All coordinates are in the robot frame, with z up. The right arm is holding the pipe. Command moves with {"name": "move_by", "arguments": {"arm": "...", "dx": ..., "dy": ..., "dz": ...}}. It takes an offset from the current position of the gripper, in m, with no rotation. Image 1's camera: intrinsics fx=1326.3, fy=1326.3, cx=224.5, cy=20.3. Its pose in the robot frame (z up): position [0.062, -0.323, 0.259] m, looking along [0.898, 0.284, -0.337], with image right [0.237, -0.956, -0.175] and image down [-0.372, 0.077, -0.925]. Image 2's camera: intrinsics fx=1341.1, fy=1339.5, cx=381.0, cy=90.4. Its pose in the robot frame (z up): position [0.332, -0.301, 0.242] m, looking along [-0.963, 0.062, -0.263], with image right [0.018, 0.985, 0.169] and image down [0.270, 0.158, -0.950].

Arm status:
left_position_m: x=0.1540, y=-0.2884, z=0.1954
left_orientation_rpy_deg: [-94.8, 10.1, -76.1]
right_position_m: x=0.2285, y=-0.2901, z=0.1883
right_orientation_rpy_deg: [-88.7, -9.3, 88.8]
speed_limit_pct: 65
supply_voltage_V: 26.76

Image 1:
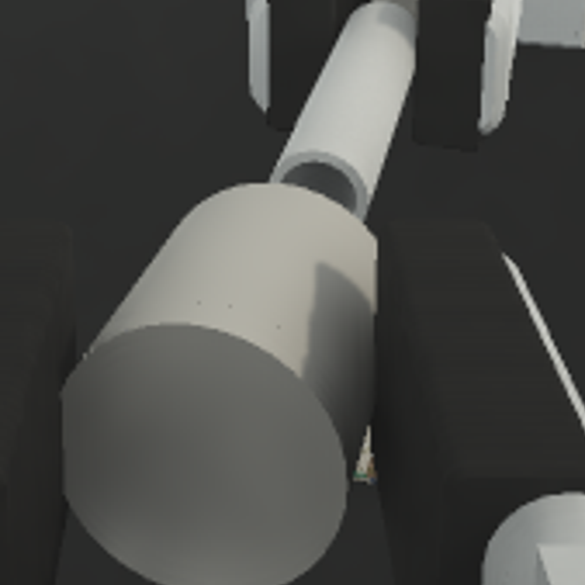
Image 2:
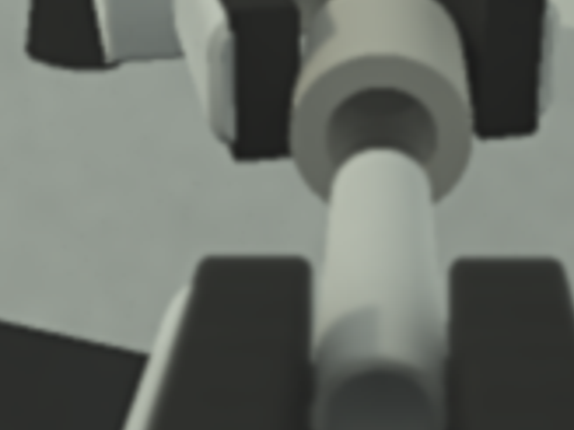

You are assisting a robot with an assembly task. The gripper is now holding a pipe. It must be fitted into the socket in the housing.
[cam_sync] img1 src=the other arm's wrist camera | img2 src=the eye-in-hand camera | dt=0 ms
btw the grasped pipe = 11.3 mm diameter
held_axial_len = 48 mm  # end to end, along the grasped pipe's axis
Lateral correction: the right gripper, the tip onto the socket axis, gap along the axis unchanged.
{"name": "move_by", "arguments": {"arm": "right", "dx": -0.0003, "dy": 0.0003, "dz": -0.0021}}
